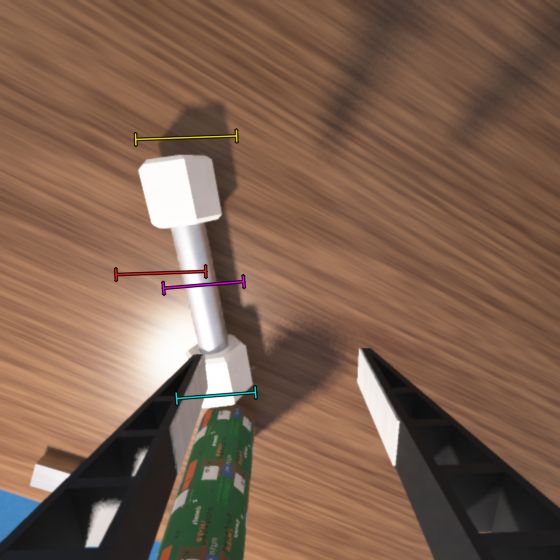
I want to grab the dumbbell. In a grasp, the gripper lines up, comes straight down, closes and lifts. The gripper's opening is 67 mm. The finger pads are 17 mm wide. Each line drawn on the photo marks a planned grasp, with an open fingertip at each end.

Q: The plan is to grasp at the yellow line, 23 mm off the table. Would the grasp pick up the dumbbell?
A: No.
